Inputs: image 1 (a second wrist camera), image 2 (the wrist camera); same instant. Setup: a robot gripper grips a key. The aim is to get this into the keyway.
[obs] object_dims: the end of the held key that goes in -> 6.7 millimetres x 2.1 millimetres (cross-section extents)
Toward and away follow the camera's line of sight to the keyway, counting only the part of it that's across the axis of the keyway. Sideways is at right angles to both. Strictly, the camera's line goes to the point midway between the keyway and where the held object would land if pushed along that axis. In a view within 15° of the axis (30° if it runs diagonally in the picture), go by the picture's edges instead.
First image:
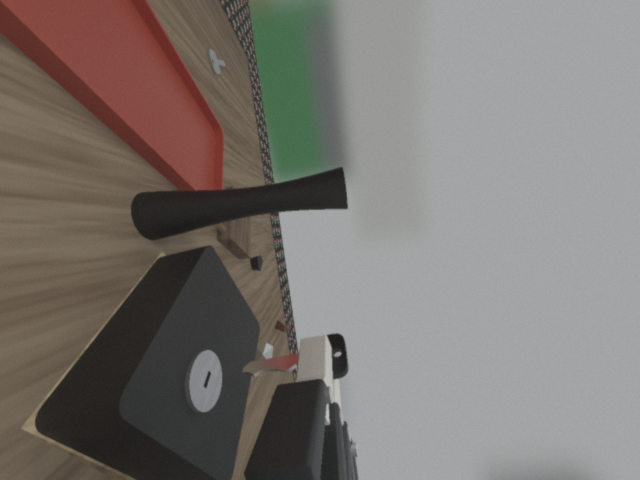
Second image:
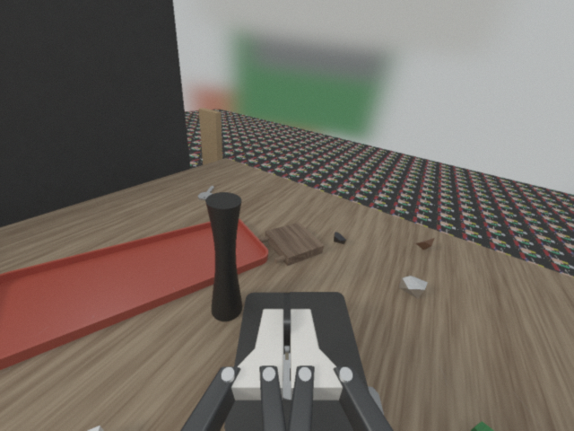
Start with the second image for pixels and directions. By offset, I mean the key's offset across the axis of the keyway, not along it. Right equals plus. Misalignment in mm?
-2.9 mm
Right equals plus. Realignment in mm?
2.9 mm
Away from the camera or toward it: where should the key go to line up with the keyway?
Away from it
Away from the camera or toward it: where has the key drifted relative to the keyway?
Toward it
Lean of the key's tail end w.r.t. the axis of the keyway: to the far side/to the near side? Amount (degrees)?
0.0 degrees
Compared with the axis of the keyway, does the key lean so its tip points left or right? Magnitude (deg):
0.0 degrees
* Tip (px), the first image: x=243, y=371
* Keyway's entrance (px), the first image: x=207, y=379
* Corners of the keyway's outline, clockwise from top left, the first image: x=208, y=370, x=211, y=373, x=206, y=389, x=203, y=386
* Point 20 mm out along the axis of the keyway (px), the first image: x=247, y=372
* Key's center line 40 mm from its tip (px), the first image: x=330, y=355
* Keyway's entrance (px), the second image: x=291, y=374
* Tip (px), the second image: x=287, y=359
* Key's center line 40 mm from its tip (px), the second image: x=286, y=314
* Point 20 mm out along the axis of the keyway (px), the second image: x=292, y=357
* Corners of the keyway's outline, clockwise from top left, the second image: x=289, y=368, x=293, y=368, x=294, y=381, x=289, y=381
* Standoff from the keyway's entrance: 19.7 mm
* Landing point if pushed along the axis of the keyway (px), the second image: x=287, y=376
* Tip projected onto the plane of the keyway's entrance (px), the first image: x=203, y=378
